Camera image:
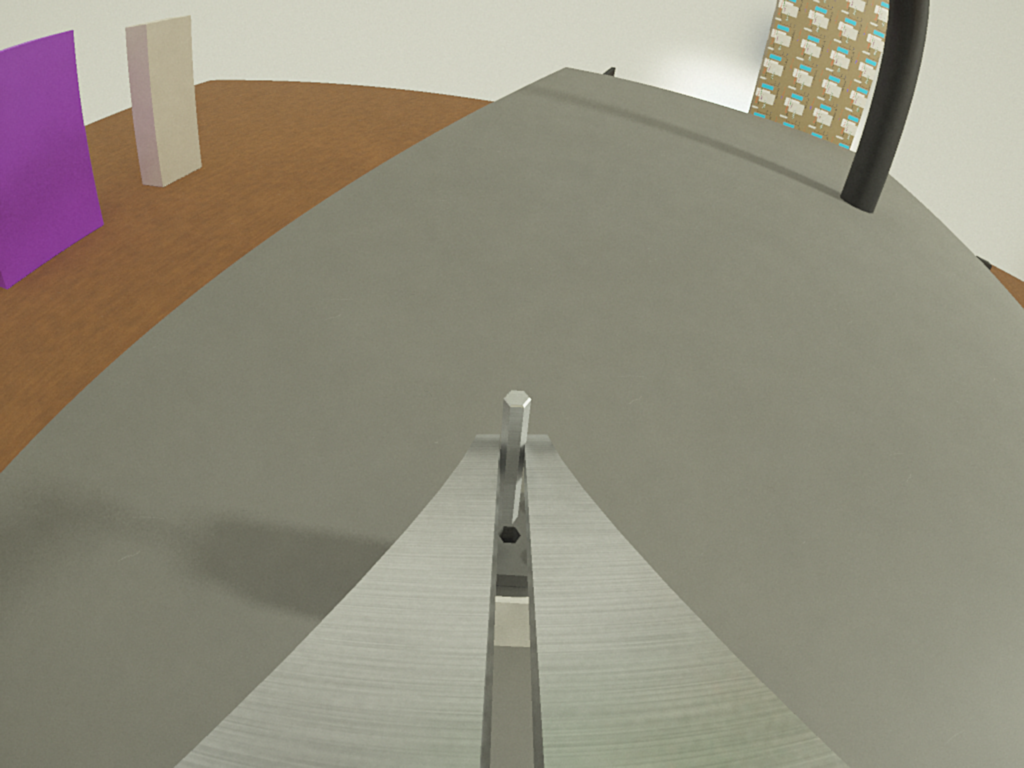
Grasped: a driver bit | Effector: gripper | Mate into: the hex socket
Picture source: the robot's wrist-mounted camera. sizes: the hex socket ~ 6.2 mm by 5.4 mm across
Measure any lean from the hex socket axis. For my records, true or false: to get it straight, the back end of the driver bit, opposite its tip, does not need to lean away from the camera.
False
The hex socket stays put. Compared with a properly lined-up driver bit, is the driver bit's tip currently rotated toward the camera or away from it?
The tip is rotated 2° away from the camera.
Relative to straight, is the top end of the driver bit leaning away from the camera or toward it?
It leans 2 degrees toward the camera.
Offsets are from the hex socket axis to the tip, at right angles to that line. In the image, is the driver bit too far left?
Yes
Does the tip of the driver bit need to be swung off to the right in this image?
No.
